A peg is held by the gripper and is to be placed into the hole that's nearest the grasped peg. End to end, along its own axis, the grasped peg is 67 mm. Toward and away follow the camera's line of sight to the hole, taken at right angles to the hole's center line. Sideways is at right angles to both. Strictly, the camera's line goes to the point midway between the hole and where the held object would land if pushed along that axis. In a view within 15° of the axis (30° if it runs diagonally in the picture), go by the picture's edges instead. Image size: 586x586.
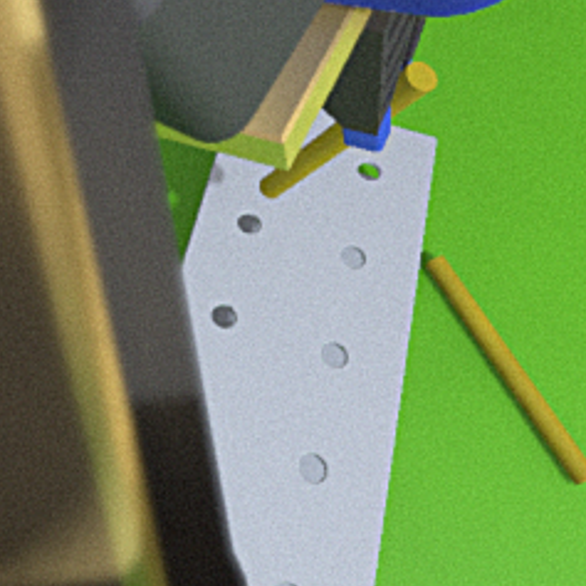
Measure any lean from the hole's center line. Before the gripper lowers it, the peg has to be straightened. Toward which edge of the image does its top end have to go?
Left
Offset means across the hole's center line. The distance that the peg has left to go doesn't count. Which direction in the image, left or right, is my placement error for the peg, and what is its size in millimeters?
Right, 1.4 mm
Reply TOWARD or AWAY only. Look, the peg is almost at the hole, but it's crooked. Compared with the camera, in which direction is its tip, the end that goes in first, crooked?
AWAY
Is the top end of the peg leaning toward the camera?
Yes
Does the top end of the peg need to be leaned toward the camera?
No
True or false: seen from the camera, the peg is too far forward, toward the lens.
False
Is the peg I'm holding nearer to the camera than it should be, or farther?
It's farther than it should be.
